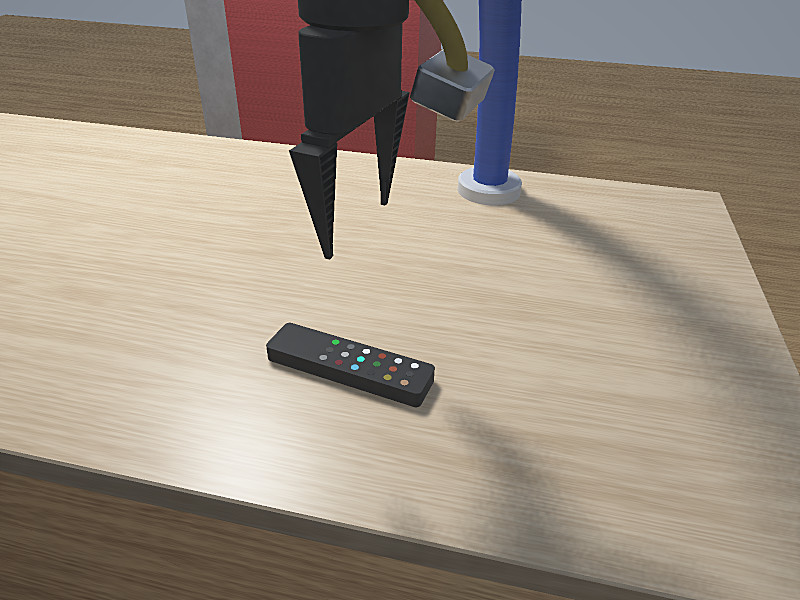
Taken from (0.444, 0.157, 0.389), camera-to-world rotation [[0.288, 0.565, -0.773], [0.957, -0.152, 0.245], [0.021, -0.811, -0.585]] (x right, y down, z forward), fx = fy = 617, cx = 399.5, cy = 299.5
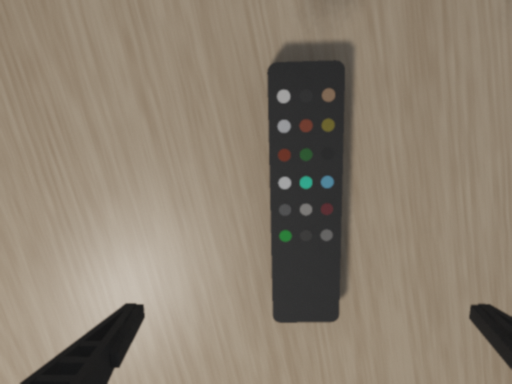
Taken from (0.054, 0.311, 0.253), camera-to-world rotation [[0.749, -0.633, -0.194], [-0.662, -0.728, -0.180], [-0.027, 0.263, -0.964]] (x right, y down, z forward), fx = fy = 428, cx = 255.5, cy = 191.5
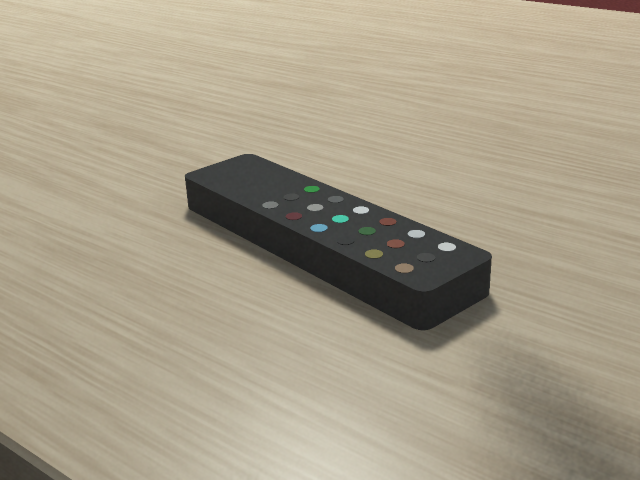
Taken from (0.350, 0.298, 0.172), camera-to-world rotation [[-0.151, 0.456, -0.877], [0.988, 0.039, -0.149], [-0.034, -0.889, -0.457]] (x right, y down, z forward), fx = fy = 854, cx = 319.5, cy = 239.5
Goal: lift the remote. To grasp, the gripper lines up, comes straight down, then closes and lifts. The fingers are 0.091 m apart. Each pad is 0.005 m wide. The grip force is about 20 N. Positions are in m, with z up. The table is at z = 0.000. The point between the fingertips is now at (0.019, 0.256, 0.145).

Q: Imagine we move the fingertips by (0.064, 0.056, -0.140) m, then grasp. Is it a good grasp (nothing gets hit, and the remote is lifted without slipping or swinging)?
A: No.

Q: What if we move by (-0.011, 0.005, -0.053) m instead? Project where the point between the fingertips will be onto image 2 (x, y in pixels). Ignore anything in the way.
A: (264, 247)

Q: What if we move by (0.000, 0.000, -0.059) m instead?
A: (293, 234)

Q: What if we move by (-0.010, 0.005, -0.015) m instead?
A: (266, 291)

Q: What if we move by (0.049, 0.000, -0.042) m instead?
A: (401, 168)
